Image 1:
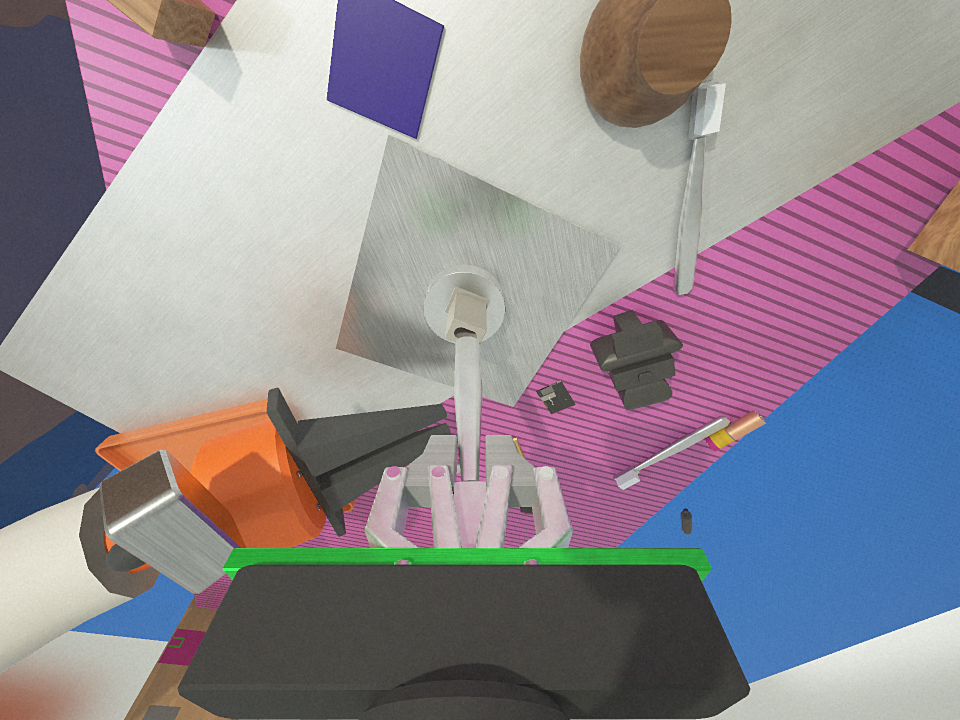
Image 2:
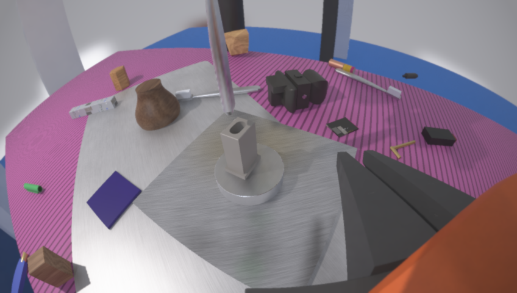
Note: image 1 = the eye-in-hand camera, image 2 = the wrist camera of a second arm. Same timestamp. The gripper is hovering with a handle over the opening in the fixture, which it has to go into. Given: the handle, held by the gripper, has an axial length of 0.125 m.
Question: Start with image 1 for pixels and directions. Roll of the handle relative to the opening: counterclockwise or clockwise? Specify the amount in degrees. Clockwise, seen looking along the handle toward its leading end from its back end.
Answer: 24 deg counterclockwise
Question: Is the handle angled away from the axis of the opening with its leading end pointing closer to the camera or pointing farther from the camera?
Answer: Farther
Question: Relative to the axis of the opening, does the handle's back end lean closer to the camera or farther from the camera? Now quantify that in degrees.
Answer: 2 deg closer
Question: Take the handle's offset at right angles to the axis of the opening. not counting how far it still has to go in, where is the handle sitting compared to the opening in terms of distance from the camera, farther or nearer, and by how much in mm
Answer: nearer, 4.4 mm
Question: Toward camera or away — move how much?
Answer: 4.4 mm away from the camera.
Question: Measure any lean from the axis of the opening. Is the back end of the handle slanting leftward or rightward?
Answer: It slants rightward.
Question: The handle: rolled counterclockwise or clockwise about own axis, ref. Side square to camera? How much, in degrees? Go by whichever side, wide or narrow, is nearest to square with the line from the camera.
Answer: 0 deg
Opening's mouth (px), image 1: [465, 334]
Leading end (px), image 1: [467, 339]
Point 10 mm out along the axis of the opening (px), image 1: [465, 343]
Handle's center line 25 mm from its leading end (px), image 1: [467, 364]
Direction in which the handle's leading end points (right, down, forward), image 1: [-0.04, -0.56, 0.83]
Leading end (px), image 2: [230, 112]
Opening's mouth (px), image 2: [237, 127]
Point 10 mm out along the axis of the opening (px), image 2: [236, 115]
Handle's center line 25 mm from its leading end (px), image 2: [223, 78]
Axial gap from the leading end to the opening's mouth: 1.21 cm
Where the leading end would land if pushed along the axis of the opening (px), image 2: [232, 125]
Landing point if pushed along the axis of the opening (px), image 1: [467, 328]
